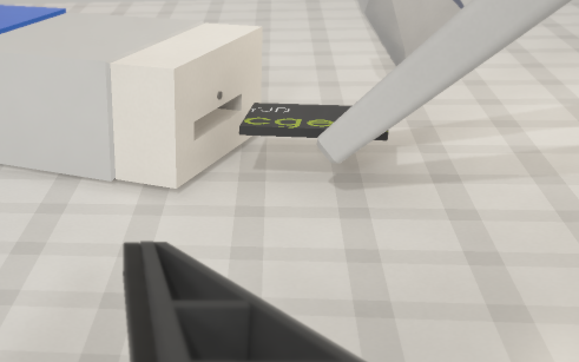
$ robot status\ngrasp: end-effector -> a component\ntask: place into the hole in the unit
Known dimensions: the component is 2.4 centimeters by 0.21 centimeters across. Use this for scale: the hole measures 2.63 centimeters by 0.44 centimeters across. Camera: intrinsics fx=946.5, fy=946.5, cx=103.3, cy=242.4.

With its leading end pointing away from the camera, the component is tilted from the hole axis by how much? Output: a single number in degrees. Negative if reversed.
-15
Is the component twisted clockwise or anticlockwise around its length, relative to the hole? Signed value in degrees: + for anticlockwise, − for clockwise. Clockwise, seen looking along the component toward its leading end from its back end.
-3
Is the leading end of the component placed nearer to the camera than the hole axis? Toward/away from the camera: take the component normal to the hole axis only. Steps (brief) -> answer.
Leading end at (246, 118), hole at (218, 116)
Gap along the axis ≈ 5.8 mm
Pushed straight in, it lands at (223, 115)
Its miss has a component of 4.7 px further from the camera
Scale that way ≈ 1.72 px/mm
Offset = 4.7 / 1.72 = 2.7 mm
Final answer: No
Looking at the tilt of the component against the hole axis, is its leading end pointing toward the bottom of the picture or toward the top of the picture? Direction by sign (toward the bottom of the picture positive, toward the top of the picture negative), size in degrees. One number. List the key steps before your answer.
Leading end at (246, 118)
20 mm back along its center line: (334, 121)
If it were straight, that would be at (329, 127)
The difference has a component of 6.8 px toward the top of the picture
At about 4.46 px/mm, that's 6.8 / 4.46 = 1.5 mm
Its back end leans asin(1.5 / 20) = 4° that way, so its leading end points toward the bottom of the picture
Final answer: 4
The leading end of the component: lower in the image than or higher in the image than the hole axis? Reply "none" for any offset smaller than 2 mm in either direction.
none
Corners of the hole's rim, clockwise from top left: (193, 121), (241, 93), (241, 111), (194, 140)
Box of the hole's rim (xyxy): [193, 93, 241, 140]
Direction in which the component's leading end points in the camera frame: [-0.96, -0.07, 0.27]
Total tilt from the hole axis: 15 deg
